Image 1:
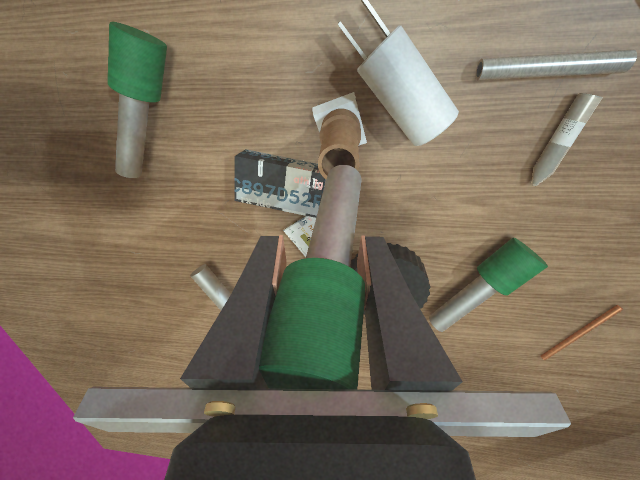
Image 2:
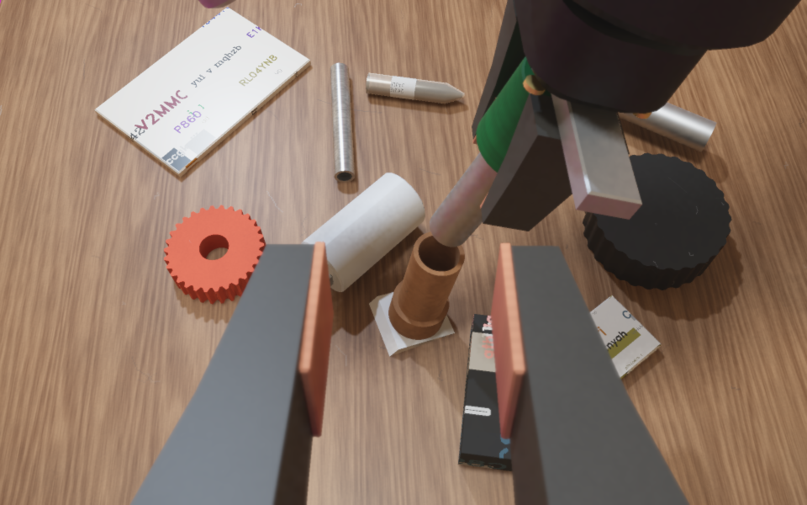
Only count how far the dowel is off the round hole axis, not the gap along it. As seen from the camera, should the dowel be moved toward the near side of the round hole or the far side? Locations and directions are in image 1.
near
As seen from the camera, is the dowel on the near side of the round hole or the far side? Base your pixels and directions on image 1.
far
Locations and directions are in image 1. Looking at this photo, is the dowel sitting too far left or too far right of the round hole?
It's sitting too far right.
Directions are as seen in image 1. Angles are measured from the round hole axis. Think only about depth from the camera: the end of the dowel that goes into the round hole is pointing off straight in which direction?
Toward the camera
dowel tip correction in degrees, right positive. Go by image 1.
-5.6
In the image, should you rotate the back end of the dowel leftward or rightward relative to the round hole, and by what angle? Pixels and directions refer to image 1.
Rightward, 5.6°
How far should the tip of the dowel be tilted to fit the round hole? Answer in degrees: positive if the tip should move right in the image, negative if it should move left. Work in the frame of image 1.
-5.6°
